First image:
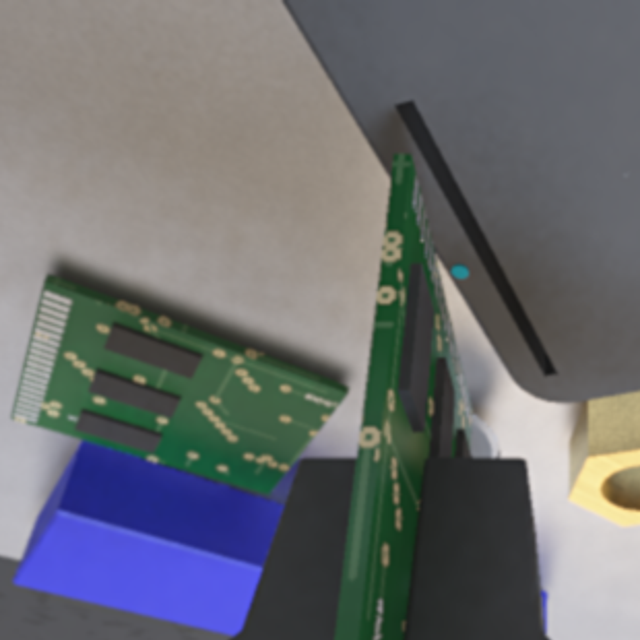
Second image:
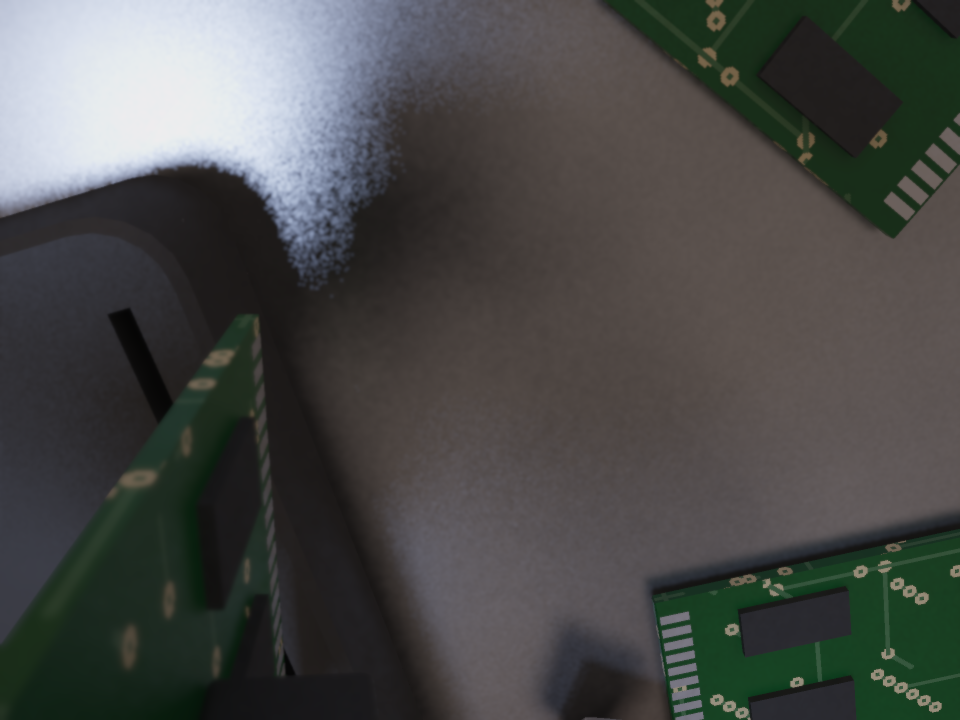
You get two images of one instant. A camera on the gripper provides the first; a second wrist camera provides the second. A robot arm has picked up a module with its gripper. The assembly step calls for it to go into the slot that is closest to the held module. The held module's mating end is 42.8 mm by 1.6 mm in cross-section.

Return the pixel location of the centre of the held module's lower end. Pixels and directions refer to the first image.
[440, 305]
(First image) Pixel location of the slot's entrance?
[490, 263]
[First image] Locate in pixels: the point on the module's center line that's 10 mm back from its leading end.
[435, 379]
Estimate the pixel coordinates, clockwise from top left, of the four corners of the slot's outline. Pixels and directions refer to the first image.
[394, 104], [413, 99], [558, 374], [544, 376]
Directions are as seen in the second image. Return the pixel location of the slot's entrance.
[217, 527]
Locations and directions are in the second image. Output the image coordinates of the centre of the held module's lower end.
[267, 558]
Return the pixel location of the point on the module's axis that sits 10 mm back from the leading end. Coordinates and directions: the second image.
[246, 626]
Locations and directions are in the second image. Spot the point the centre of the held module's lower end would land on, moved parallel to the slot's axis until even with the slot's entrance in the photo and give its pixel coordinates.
[276, 521]
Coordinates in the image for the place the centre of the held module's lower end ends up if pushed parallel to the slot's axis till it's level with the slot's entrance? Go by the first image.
[445, 266]
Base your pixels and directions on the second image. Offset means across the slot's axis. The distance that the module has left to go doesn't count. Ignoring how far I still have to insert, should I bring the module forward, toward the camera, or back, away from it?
I should bring it back.
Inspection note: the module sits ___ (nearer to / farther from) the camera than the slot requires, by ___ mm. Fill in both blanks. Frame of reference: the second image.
Nearer to, 2.1 mm
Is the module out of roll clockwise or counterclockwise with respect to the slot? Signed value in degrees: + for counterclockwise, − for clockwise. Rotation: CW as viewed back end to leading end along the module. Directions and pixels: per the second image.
-16
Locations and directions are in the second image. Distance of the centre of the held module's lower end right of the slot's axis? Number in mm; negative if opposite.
4.8
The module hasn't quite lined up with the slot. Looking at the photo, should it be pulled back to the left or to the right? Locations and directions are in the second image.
It should be pulled back to the left.
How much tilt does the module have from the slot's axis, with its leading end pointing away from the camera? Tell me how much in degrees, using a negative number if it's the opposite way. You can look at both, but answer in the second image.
3
